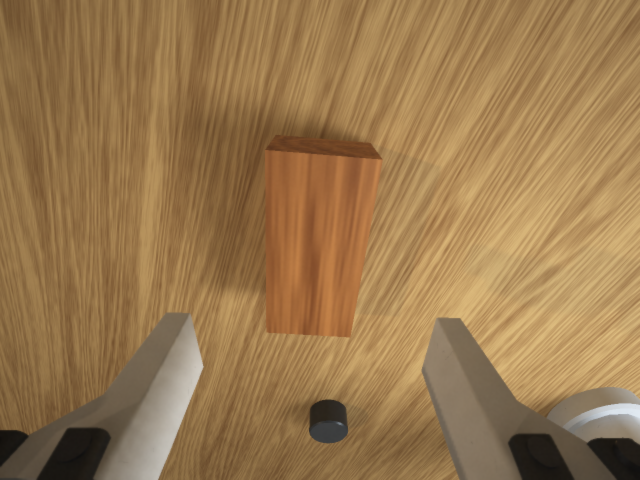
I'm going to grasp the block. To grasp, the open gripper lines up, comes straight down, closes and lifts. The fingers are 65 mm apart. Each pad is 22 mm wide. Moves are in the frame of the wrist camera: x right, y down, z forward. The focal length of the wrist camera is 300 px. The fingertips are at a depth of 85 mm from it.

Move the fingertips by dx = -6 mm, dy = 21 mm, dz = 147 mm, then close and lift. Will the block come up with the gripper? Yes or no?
Yes

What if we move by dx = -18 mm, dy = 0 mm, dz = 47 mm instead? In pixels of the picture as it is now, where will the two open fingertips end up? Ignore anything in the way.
(200, 305) and (349, 308)

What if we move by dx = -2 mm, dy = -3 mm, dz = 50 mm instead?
(239, 297) and (384, 300)
